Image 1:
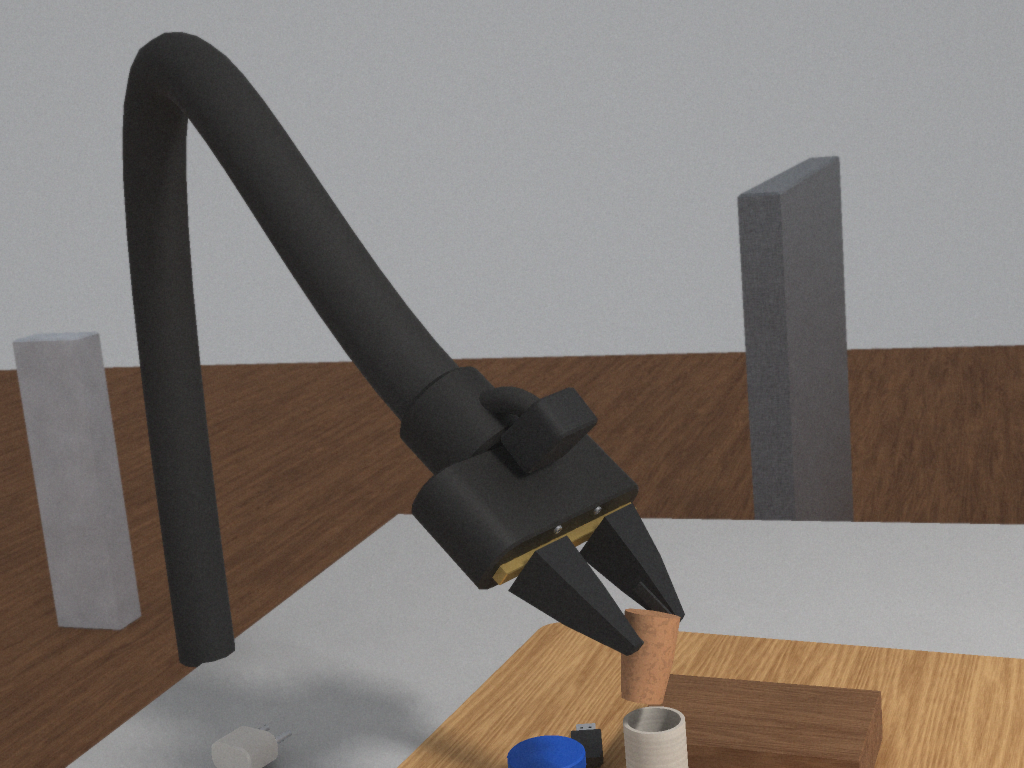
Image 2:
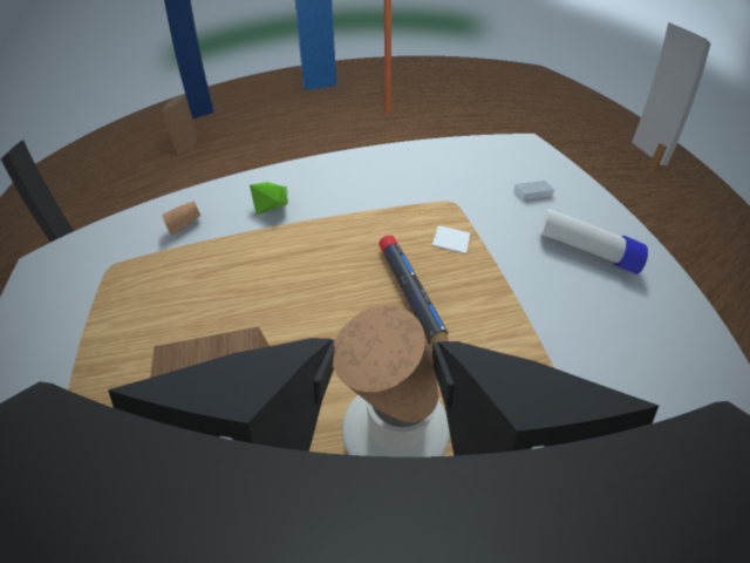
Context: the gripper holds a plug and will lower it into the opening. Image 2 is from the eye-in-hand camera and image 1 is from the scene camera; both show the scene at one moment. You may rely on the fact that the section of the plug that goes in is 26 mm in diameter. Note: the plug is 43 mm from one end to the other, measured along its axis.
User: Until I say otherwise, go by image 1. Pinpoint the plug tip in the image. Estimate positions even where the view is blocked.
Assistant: (641, 699)
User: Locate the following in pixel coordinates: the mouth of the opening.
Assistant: (653, 719)
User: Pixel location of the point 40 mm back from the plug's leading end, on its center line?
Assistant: (651, 618)
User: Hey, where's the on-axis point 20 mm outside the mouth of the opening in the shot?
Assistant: (651, 682)
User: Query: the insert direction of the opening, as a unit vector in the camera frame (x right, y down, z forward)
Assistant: [0.09, 0.98, 0.20]
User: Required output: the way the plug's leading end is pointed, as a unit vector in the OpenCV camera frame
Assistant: [-0.13, 0.99, -0.05]
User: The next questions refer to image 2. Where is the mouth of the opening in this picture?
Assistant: (402, 397)
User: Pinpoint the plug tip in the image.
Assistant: (412, 397)
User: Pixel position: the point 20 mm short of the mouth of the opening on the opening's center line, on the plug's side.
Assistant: (405, 379)
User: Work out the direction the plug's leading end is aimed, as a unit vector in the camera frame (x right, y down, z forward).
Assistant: [0.33, 0.63, 0.70]
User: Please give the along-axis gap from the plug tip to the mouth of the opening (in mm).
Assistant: 11 mm
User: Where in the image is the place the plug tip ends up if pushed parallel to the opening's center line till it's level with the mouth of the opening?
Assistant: (410, 406)
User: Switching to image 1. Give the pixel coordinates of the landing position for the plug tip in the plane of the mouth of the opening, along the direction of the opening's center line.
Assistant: (643, 720)
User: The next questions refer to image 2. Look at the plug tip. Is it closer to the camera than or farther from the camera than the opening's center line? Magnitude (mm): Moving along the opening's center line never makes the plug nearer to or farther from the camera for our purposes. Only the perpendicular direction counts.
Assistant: Closer, 3 mm
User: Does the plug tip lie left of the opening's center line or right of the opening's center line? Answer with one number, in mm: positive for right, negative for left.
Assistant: 4
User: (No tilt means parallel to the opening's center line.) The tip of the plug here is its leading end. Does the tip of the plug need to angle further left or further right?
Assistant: Further left
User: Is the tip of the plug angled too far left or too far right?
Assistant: Too far right
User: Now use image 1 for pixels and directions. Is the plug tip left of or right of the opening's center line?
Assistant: Left
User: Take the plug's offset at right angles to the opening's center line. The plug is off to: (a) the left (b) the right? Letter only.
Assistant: a
